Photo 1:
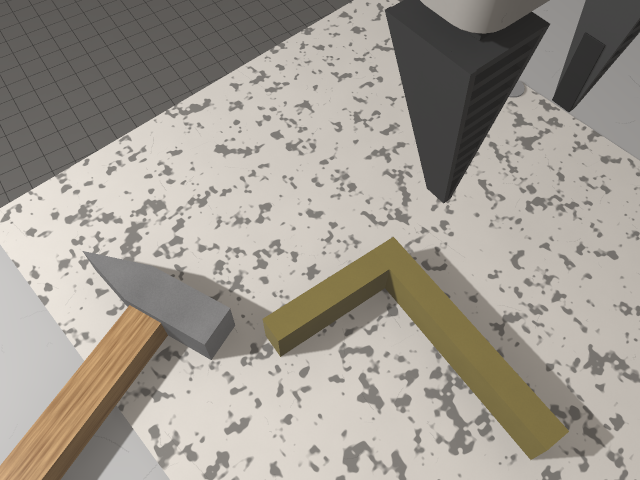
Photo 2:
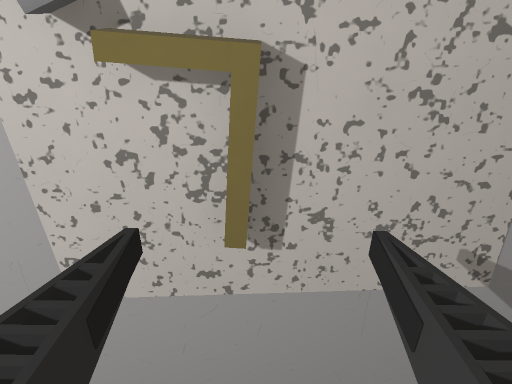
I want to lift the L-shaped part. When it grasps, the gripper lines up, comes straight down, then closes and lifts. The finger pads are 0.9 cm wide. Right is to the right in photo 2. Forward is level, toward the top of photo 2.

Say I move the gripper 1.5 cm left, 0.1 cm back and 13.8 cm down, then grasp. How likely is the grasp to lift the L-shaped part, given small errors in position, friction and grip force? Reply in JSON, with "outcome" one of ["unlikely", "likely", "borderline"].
{"outcome": "likely"}
